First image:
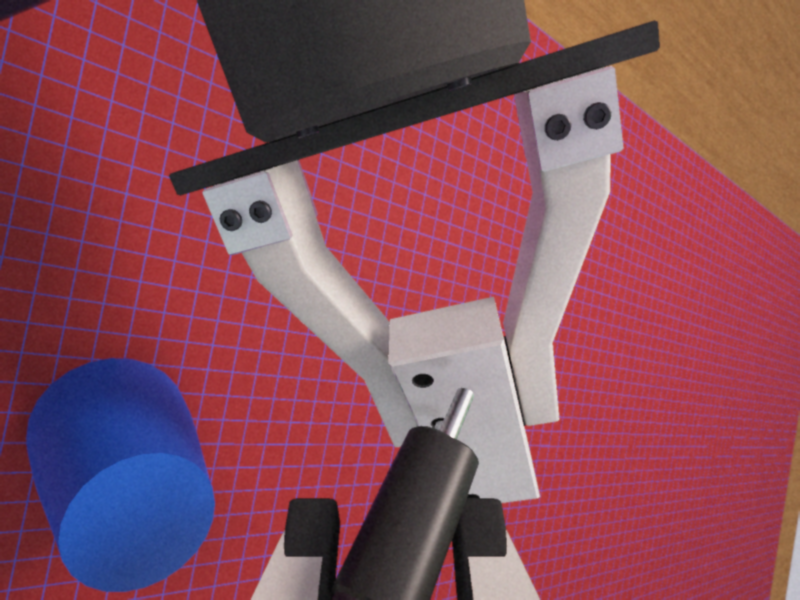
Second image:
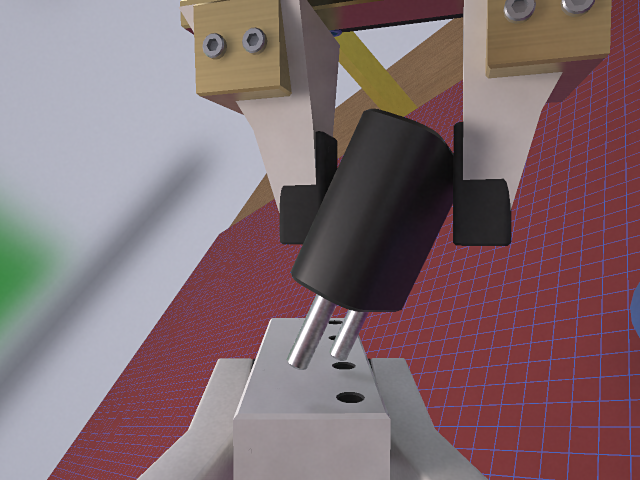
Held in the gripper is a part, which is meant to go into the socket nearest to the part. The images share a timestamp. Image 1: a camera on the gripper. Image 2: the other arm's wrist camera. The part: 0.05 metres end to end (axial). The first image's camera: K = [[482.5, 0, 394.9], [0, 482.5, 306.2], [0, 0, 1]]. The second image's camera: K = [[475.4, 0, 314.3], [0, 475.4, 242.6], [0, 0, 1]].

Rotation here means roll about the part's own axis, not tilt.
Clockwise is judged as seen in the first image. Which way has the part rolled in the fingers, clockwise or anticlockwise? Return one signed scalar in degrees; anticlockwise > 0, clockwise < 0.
-12

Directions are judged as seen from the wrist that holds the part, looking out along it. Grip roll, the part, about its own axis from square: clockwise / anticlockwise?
Clockwise

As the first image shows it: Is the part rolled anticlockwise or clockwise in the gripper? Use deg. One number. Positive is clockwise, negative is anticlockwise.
12

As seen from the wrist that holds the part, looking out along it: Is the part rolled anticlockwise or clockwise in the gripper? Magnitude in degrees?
Clockwise, 12 degrees
